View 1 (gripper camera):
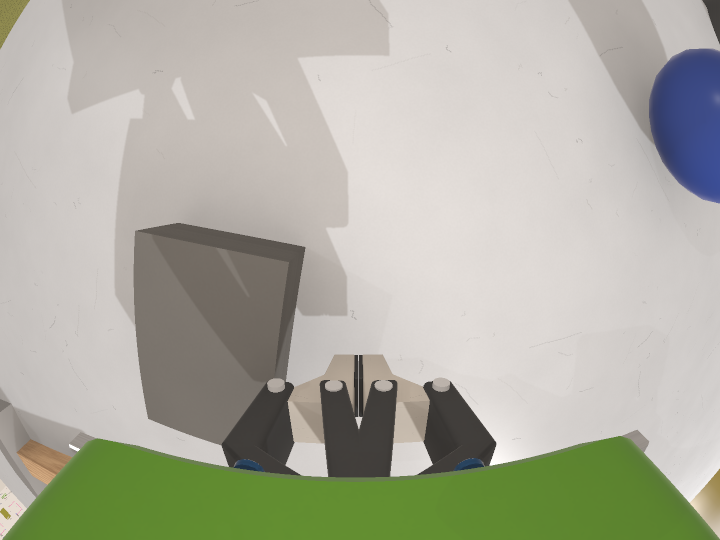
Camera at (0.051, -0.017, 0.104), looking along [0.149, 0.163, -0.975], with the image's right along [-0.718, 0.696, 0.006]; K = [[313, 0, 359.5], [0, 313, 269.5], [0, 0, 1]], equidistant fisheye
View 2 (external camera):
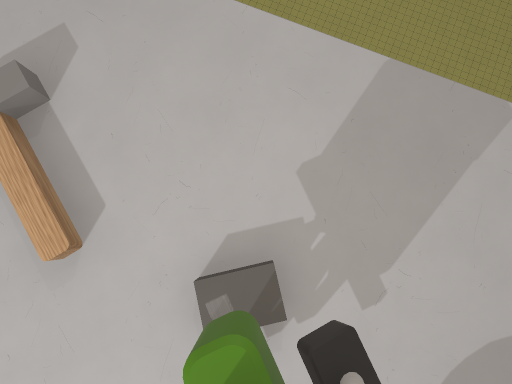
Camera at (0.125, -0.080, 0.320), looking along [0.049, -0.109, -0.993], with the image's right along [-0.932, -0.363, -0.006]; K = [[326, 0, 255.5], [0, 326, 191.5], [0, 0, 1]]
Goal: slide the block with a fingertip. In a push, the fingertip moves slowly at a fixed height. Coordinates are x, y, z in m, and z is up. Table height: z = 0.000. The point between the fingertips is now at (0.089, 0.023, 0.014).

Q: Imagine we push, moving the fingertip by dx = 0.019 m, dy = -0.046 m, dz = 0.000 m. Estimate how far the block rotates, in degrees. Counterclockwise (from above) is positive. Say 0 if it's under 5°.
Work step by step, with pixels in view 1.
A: The push goes from (358, 373) to (219, 315).
In view 1, it goes mostly left.
The center of mass is at (214, 341).
The push's line passes above the center of mass.
Pushing left, above the center of mass, turns it counterclockwise.
Answer: 22
